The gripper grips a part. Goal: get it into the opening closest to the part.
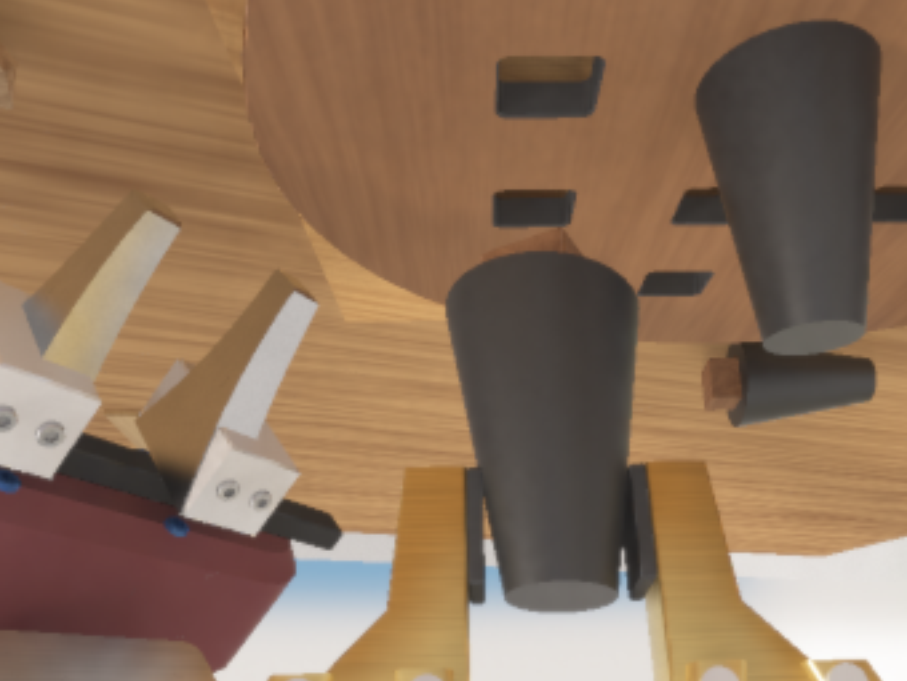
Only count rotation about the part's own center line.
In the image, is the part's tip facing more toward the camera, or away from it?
Away
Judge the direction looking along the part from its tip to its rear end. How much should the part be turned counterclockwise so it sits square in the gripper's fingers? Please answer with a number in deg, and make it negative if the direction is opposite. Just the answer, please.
28
